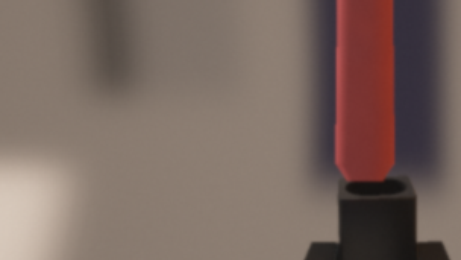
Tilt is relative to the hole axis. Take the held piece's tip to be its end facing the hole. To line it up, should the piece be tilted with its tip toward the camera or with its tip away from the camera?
Tilt it 21° with its tip away from the camera.
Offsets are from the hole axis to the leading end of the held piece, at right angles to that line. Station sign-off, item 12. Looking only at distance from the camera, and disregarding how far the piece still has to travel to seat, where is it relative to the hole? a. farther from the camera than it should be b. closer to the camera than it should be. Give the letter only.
b
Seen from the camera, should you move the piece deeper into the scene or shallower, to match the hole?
Deeper
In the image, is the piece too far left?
Yes
